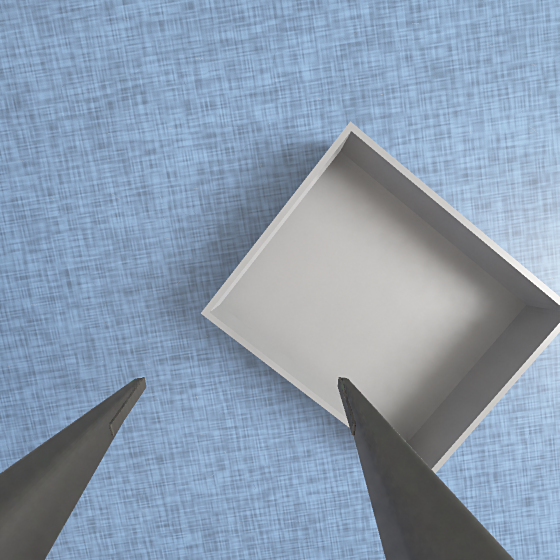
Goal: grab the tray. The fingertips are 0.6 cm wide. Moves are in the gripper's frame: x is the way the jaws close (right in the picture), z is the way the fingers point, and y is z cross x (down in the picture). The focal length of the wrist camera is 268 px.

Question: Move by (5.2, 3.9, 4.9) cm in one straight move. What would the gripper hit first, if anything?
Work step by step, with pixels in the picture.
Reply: Path of the gripper's tip: (242, 381) to (323, 379)
Height above the table: 6.9 cm to 1.1 cm
Nothing is in the way.
Answer: Nothing
